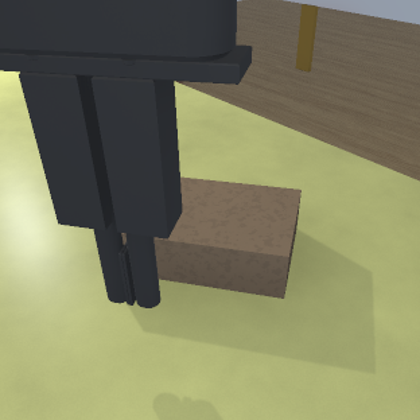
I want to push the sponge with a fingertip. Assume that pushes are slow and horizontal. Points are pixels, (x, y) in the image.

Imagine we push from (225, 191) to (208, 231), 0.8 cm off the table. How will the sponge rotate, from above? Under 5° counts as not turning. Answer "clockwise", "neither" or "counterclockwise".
neither
